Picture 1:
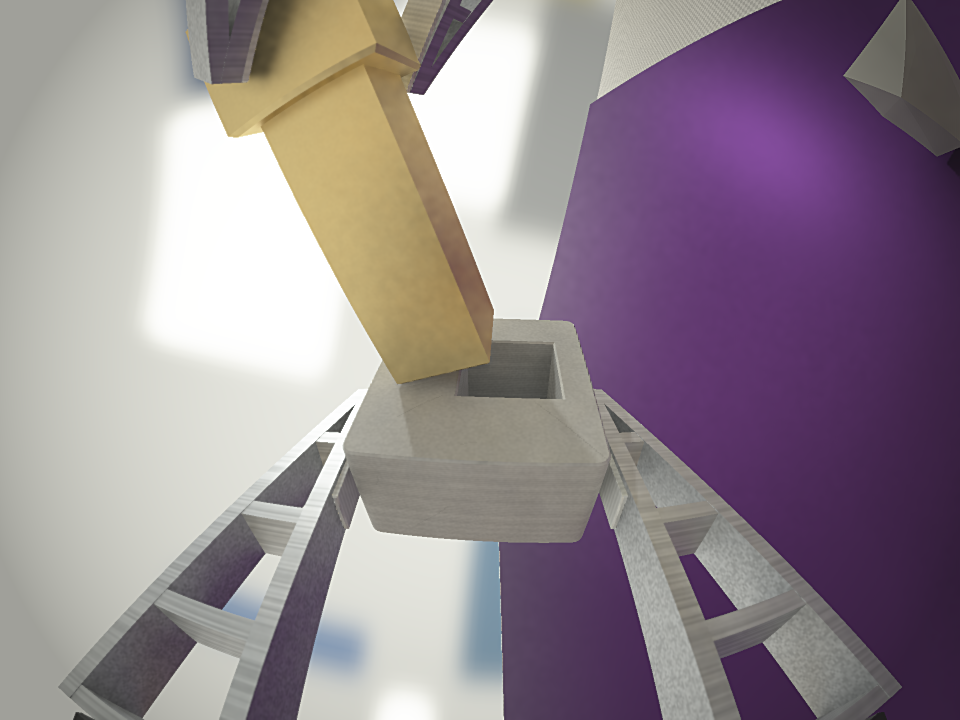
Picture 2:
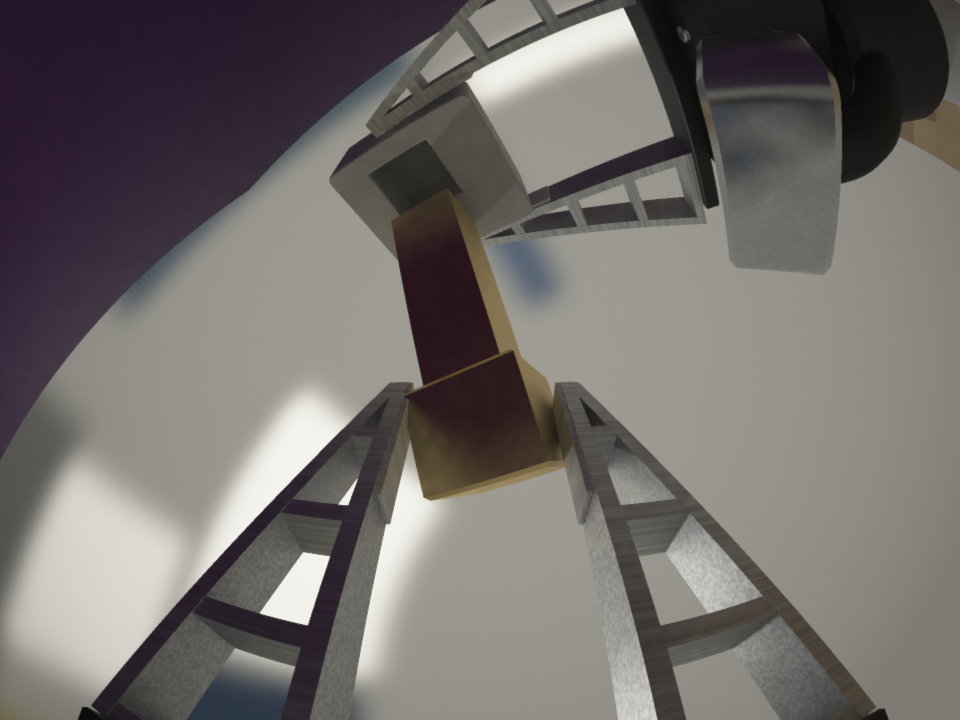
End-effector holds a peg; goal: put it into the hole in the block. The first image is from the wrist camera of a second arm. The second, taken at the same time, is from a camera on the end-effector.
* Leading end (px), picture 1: [449, 347]
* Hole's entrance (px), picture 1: [510, 366]
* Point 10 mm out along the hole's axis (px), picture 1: [511, 328]
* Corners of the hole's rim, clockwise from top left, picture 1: [466, 340], [553, 342], [563, 397], [456, 394]
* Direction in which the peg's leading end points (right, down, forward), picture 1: [0.33, 0.77, 0.54]
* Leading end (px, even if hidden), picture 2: [434, 220]
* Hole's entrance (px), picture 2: [415, 182]
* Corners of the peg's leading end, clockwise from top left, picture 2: [393, 219], [446, 189], [472, 222], [424, 248]
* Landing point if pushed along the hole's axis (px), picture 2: [434, 215]
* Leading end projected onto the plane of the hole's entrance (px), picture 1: [450, 361]
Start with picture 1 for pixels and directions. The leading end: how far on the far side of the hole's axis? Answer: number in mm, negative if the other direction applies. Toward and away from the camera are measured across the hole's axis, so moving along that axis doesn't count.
2
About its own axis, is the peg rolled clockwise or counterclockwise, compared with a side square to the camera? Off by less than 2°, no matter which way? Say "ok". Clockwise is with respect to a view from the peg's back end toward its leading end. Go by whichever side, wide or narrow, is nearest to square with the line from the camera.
Clockwise
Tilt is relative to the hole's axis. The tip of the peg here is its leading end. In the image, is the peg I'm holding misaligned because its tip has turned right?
Yes
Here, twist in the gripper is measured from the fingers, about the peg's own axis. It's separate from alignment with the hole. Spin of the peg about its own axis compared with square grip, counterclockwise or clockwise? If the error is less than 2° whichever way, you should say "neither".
Counterclockwise
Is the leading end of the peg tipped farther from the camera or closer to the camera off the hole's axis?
Farther
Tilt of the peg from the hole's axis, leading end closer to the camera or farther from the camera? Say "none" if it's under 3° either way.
none
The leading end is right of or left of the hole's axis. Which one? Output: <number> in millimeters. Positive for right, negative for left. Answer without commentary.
-14
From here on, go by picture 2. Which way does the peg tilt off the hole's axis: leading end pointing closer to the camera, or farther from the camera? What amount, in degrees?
13° closer
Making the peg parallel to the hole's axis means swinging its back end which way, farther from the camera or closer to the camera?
Closer
